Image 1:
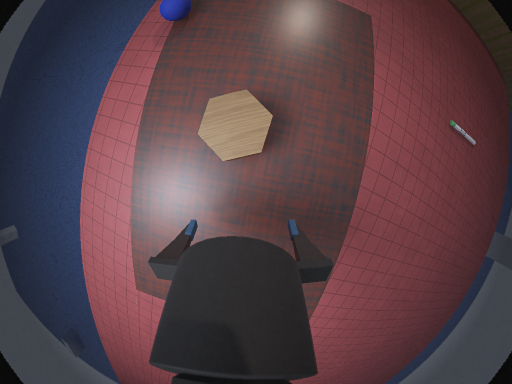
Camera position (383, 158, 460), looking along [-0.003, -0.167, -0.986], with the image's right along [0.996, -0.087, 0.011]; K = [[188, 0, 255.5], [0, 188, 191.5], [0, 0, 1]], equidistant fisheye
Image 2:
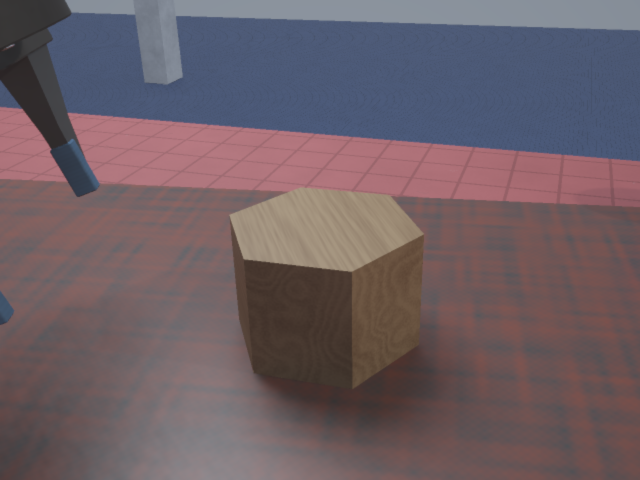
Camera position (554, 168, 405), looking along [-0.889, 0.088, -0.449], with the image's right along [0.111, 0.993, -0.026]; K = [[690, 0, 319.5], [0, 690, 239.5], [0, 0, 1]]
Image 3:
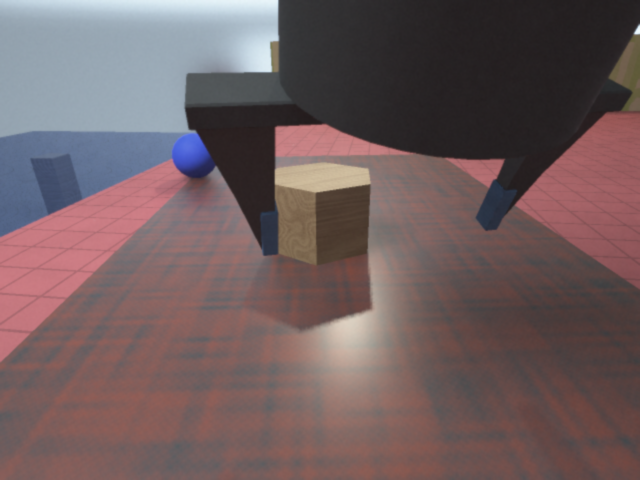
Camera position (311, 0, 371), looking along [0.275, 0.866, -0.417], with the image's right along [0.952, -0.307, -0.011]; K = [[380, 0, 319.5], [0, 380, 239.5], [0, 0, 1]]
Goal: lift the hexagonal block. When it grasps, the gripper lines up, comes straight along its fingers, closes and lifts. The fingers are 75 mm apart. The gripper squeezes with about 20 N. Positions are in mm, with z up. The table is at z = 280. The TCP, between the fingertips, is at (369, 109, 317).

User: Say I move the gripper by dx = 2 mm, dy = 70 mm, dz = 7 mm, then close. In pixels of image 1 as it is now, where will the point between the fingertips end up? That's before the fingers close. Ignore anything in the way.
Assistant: (234, 133)

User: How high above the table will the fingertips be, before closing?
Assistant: 43 mm

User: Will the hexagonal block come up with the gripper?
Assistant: No.

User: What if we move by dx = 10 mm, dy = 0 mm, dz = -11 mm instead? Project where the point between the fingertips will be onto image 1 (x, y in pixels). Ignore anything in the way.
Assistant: (253, 218)

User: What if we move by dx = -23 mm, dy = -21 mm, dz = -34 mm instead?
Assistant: (223, 233)

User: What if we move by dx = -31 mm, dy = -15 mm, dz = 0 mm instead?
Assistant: (208, 242)

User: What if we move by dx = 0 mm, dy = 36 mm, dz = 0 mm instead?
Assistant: (237, 179)

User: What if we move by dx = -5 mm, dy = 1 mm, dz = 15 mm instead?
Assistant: (234, 228)

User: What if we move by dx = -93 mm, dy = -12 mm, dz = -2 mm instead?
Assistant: (147, 239)

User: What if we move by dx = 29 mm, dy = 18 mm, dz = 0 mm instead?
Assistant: (276, 199)
